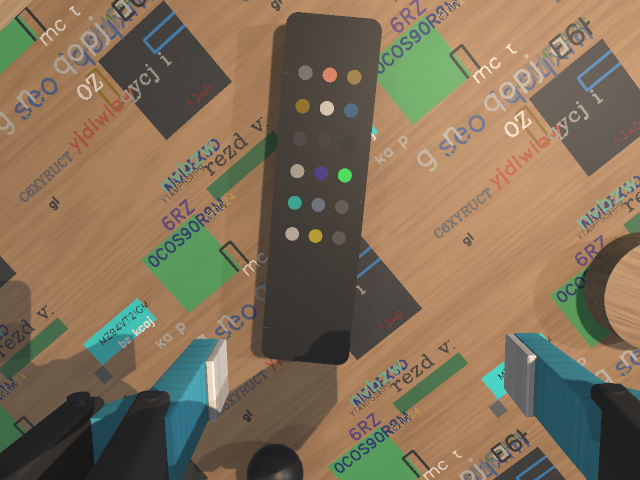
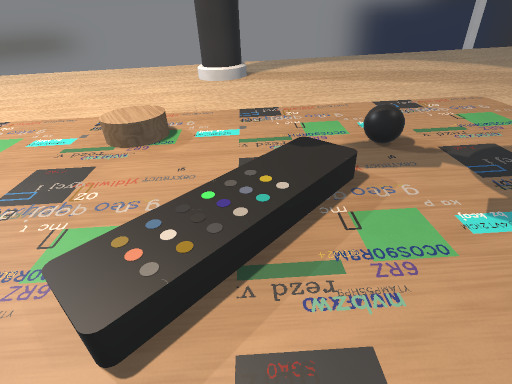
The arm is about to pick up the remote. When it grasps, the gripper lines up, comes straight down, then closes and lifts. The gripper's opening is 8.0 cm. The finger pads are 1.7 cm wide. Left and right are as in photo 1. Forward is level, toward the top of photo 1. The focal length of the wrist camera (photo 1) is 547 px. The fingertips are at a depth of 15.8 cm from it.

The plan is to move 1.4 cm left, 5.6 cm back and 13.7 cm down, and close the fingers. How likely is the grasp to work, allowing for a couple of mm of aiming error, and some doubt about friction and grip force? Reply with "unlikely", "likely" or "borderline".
unlikely

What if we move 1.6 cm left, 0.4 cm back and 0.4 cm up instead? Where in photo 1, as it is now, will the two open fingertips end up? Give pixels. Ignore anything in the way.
[168, 382] and [450, 378]

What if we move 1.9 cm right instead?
[292, 366] and [570, 361]

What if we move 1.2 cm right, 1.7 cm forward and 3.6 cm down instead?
[279, 280] and [508, 276]

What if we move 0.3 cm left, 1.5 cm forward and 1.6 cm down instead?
[225, 301] and [479, 296]
